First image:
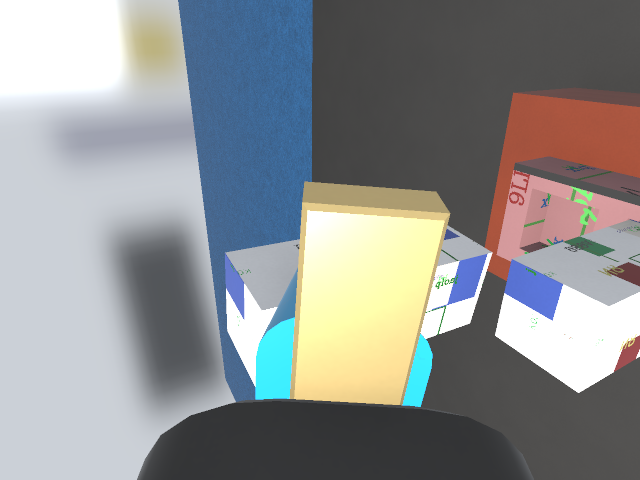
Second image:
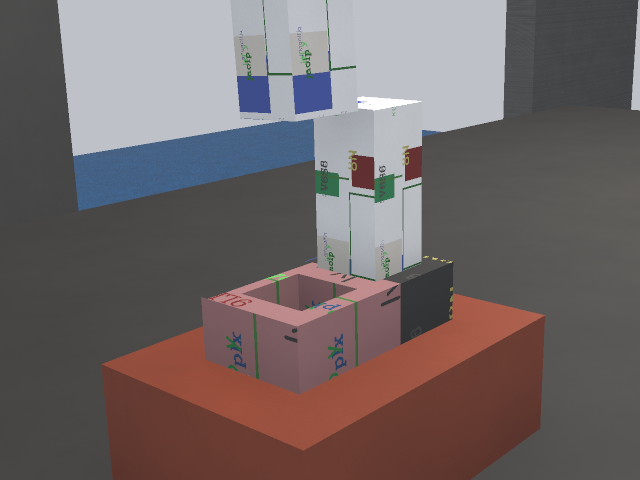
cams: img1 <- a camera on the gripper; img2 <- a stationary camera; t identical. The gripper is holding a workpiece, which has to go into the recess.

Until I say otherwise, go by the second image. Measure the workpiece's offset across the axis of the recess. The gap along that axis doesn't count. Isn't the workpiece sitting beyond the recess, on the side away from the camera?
Yes
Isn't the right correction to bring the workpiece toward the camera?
Yes
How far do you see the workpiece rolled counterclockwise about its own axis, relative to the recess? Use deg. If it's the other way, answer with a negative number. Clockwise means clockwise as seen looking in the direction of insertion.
-4.8
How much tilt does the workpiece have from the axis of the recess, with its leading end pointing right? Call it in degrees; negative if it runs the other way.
2.1
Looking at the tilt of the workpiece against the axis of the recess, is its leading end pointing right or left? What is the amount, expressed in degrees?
right, 2.1°
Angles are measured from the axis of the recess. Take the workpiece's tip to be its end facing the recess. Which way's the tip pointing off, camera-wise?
Toward the camera.
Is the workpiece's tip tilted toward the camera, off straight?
Yes.
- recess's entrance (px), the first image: [555, 230]
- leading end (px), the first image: [450, 268]
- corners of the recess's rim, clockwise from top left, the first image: [532, 188], [599, 209], [579, 275], [518, 248]
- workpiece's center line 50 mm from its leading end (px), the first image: [319, 302]
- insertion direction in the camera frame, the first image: [0.88, -0.21, 0.43]
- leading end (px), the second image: [299, 115]
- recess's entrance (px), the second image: [299, 291]
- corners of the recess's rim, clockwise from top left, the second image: [241, 293], [297, 273], [357, 288], [301, 311]
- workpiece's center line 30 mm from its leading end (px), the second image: [292, 19]
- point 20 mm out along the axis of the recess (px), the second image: [297, 234]
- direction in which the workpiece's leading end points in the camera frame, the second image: [0.06, 0.97, 0.24]
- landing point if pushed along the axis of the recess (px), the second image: [304, 289]
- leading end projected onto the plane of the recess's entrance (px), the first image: [561, 232]
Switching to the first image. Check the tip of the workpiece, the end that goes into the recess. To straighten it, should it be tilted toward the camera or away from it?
Toward the camera
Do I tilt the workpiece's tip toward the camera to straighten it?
Yes.
